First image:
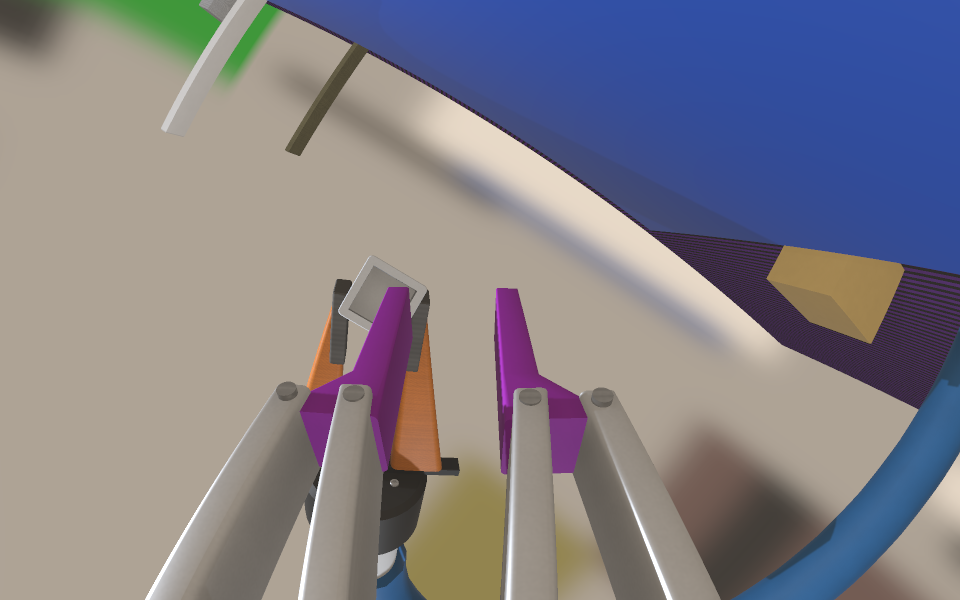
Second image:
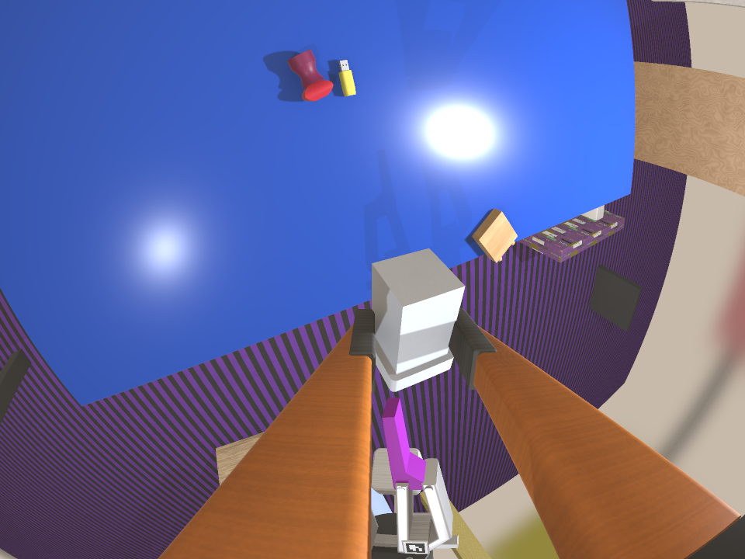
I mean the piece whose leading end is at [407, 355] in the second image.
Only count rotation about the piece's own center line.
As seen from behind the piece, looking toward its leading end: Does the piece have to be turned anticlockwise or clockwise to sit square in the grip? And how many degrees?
Clockwise, 23.7°
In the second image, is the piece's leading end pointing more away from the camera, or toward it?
Away
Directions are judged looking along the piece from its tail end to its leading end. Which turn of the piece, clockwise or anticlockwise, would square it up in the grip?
Clockwise
